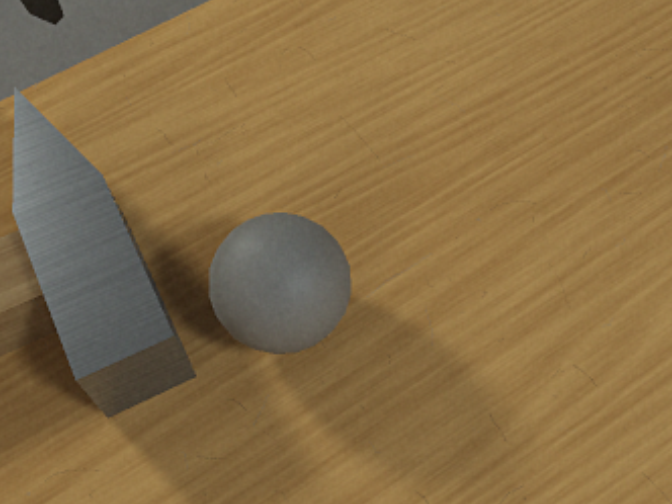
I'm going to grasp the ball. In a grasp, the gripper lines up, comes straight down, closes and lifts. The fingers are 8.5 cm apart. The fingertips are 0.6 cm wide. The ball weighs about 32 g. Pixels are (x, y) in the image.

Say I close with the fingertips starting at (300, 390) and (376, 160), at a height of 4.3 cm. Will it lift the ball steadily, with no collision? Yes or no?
No
